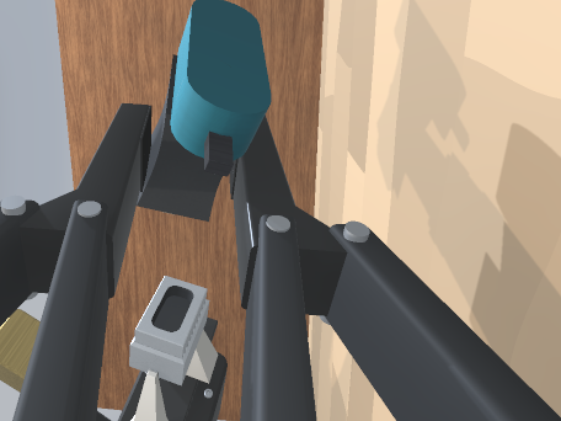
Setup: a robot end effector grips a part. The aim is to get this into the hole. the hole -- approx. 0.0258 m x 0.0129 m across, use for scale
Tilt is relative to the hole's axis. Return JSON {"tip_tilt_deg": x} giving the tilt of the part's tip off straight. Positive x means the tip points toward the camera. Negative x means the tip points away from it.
{"tip_tilt_deg": -13.2}

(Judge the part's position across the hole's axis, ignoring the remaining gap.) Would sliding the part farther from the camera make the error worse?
No

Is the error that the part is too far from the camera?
No

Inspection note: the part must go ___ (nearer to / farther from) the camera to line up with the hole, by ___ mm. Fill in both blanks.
Farther from, 14.9 mm

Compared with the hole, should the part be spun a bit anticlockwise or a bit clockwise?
clockwise

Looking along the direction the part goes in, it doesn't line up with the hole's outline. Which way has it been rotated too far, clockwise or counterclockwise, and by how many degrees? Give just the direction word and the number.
counterclockwise 19.0

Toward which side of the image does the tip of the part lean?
Left

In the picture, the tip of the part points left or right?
left

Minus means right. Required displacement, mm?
-4.6 mm

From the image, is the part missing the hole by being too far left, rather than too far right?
Yes

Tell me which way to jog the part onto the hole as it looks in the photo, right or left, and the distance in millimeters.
Right, 4.6 millimeters
